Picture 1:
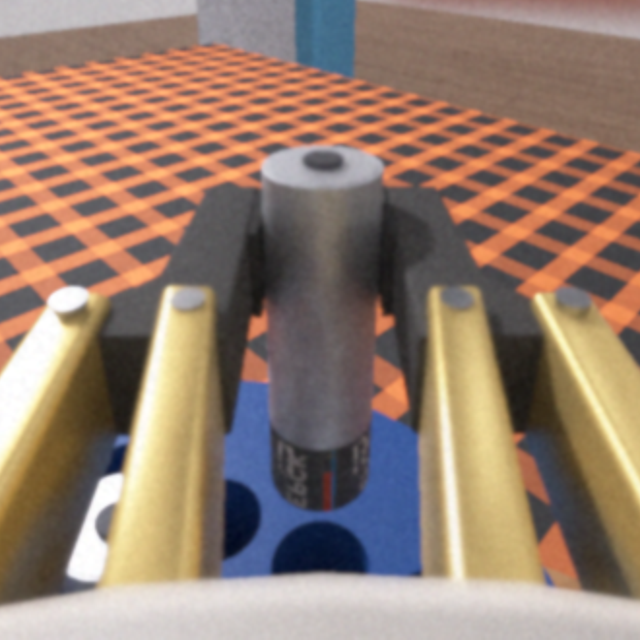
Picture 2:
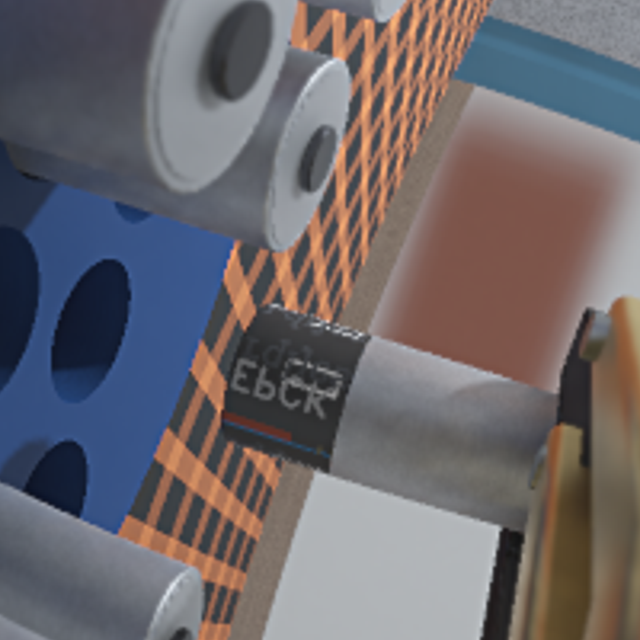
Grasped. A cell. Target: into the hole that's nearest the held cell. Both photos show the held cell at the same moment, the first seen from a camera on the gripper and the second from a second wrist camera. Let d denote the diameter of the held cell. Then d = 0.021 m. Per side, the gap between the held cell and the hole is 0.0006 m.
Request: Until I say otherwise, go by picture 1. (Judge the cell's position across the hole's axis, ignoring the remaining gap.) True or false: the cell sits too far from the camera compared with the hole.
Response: True

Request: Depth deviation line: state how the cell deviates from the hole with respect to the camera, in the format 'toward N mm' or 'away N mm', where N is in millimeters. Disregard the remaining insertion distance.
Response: away 4.3 mm

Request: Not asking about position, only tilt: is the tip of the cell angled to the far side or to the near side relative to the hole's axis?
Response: Near side

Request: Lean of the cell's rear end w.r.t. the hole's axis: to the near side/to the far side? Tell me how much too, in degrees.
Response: 2 degrees to the far side

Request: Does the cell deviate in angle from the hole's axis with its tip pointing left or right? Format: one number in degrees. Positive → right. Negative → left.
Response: 0

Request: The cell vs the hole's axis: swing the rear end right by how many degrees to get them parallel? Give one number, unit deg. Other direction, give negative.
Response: 0
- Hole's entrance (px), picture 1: [320, 566]
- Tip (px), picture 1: [320, 470]
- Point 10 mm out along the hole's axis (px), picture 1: [320, 536]
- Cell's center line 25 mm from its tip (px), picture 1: [321, 375]
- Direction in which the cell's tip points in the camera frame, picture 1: [-0.01, 0.93, 0.36]
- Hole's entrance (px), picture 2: [92, 331]
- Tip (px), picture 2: [247, 371]
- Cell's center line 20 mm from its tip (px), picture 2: [374, 413]
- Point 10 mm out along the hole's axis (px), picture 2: [147, 352]
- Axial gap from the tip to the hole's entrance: 24.8 mm
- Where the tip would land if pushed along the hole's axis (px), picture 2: [107, 321]
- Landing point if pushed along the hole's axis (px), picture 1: [320, 547]
